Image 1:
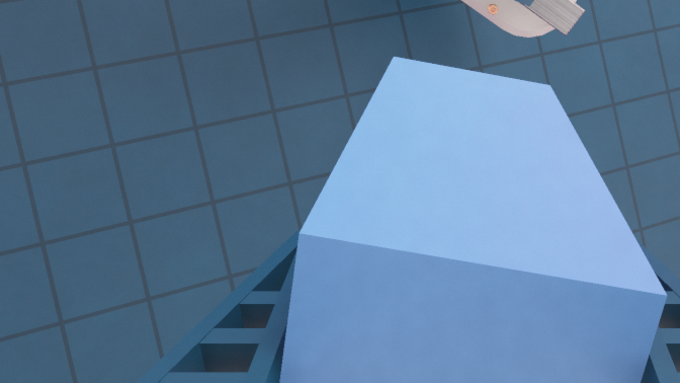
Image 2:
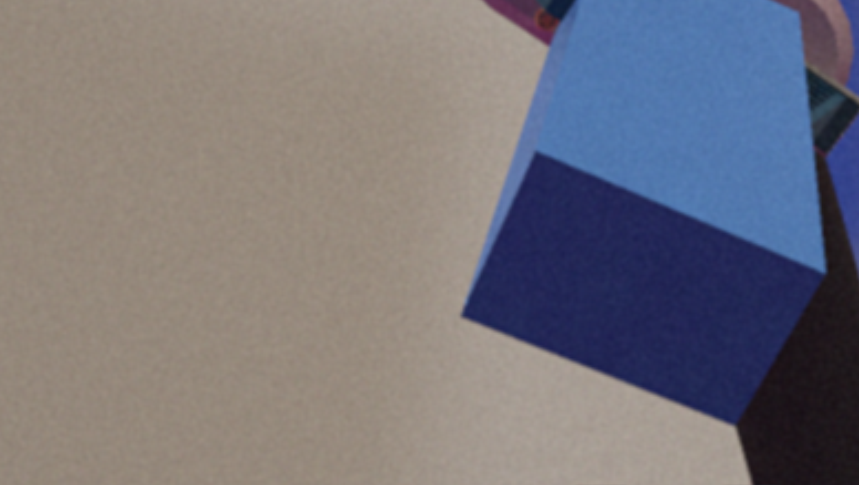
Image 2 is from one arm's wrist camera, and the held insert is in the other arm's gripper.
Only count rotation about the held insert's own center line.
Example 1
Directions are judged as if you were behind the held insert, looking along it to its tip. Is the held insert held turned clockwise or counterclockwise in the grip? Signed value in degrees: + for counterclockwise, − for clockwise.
-11
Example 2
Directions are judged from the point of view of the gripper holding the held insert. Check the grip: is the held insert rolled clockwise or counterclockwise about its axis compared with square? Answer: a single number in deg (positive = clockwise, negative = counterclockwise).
+11
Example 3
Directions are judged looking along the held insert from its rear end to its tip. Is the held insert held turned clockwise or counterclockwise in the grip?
Clockwise
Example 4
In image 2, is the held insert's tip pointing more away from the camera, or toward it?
Toward
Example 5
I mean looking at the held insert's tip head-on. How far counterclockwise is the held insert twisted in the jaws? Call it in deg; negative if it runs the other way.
+11
